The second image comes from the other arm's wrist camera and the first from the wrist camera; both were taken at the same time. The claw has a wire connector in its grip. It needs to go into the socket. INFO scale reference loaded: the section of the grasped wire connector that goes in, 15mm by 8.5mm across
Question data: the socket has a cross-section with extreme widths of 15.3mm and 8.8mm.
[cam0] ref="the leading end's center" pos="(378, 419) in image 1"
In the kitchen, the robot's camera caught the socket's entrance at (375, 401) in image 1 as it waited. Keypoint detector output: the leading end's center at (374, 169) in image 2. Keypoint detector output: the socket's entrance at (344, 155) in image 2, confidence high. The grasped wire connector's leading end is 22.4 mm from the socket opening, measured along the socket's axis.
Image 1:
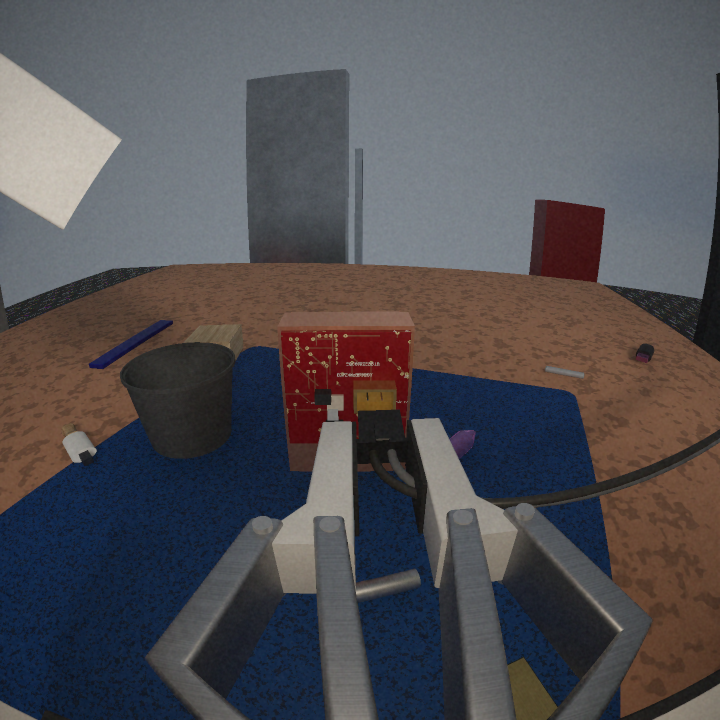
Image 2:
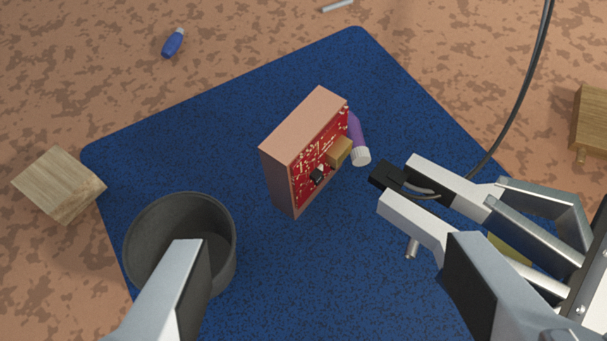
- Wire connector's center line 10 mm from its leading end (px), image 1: (380, 436)
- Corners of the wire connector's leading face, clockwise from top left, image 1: (357, 410), (399, 408), (398, 427), (358, 429)
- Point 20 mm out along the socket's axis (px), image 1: (378, 426)
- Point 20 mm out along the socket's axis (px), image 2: (370, 171)
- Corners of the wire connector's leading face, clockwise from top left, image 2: (382, 157), (380, 164), (366, 181), (368, 175)
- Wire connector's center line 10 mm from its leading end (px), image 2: (388, 178)
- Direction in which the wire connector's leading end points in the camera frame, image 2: [-0.79, -0.55, 0.27]
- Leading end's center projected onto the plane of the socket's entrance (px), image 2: (344, 151)
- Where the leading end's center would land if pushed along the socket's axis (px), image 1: (375, 391)

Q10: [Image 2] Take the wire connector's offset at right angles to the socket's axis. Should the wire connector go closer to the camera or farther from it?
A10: Farther

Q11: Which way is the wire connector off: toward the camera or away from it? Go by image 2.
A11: Toward the camera, 4.2 mm.

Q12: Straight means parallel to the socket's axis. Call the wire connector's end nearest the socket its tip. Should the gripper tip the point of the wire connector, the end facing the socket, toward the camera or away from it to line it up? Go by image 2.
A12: Away from it

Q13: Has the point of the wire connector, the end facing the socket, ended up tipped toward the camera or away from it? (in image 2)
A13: Toward the camera

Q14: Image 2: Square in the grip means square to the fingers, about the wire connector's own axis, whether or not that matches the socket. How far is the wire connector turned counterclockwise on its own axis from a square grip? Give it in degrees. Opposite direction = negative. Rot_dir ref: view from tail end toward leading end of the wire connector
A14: 0

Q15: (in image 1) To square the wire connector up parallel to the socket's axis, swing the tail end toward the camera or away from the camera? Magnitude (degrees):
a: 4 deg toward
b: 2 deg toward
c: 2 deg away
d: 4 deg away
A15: a
